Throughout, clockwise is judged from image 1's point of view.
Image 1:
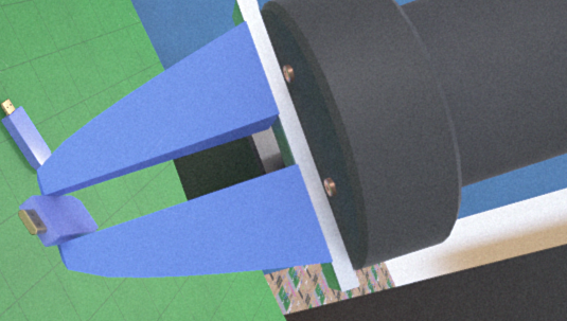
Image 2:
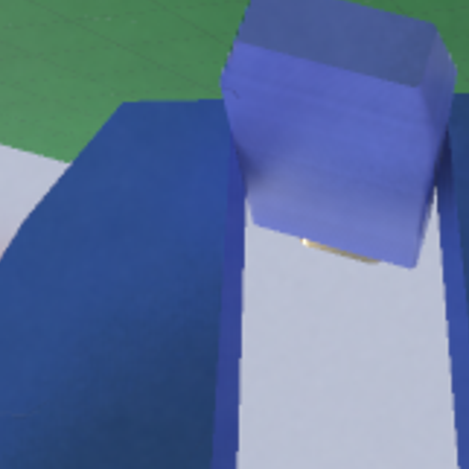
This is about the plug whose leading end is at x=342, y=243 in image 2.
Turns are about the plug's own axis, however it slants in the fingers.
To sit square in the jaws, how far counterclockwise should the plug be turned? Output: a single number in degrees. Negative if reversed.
-18
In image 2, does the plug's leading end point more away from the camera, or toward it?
away
